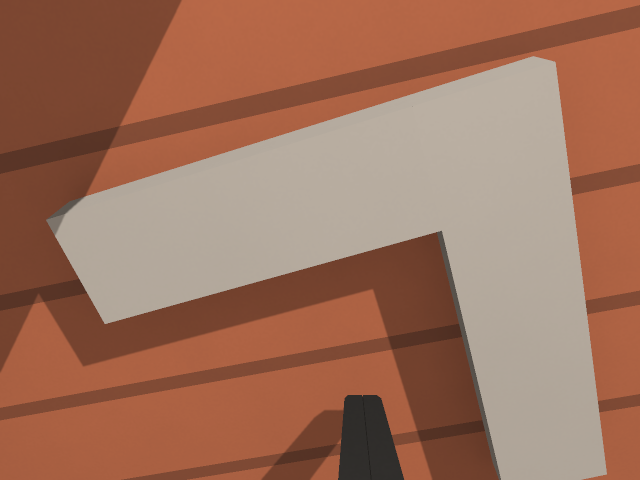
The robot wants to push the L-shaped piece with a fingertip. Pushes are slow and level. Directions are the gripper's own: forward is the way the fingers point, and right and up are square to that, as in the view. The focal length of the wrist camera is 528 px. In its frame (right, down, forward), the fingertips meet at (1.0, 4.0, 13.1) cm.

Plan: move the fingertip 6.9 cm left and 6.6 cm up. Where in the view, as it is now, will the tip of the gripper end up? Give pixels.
(24, 133)

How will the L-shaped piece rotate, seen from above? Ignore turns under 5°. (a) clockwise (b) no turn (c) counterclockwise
a
